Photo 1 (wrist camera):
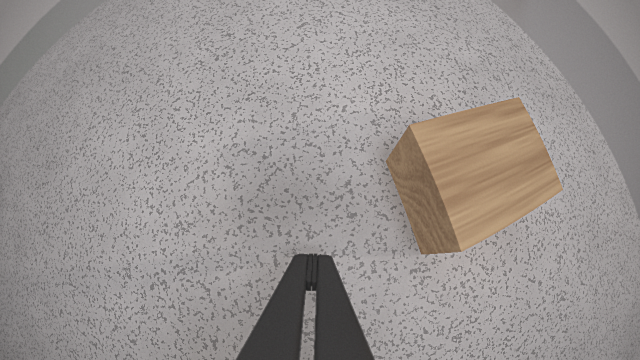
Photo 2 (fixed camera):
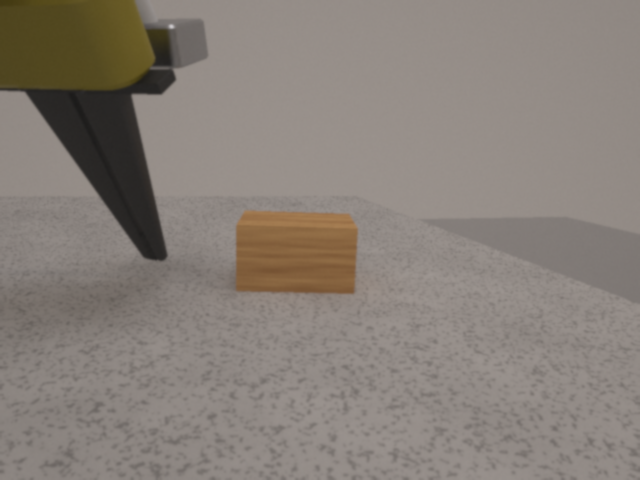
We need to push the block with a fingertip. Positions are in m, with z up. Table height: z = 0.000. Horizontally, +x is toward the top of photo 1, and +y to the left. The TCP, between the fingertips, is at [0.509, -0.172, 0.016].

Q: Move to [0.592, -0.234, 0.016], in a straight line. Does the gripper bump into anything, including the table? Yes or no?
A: Yes

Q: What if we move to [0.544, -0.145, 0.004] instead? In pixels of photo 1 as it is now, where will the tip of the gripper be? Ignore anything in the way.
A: [262, 189]

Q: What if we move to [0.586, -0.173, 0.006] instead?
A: [316, 117]

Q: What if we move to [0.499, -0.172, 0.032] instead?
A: [312, 280]

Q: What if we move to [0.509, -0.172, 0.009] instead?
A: [313, 257]

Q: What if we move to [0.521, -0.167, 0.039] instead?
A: [297, 225]

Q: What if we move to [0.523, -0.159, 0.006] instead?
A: [286, 228]
